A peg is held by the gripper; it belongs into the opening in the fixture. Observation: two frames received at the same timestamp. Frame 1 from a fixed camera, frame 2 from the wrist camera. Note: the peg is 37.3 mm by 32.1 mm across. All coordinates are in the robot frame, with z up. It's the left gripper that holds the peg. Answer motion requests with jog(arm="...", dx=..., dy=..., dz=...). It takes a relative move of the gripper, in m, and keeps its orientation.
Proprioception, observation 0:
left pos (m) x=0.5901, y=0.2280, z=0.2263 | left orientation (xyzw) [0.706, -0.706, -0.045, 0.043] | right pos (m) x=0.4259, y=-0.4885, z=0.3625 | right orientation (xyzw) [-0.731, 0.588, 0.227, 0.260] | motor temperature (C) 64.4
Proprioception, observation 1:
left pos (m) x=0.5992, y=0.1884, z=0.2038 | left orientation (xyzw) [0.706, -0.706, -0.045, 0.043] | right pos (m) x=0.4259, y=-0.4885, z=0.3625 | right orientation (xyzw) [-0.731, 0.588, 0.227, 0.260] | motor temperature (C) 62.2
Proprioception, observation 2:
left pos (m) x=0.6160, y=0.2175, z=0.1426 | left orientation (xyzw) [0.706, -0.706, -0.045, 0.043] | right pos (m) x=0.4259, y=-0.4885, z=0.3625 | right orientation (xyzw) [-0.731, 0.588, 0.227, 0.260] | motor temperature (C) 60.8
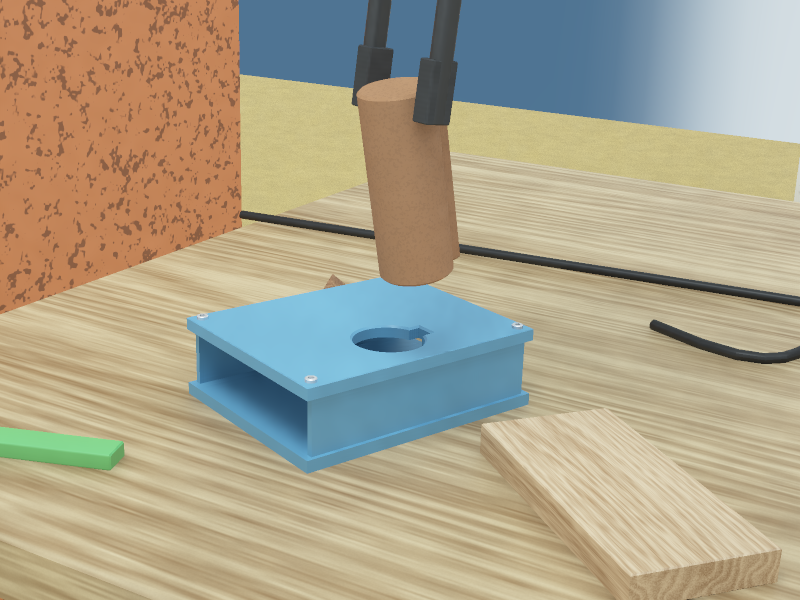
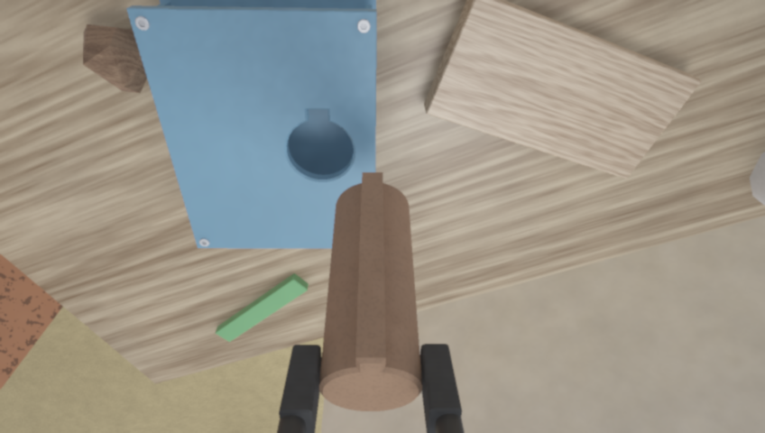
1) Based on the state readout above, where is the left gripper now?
x=0.6160, y=0.2175, z=0.1426
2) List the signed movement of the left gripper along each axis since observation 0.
x=0.0259, y=-0.0105, z=-0.0837
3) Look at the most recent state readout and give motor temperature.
60.8 C
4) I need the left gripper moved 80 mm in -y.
jog(arm="left", dx=0.0000, dy=-0.0800, dz=0.0000)
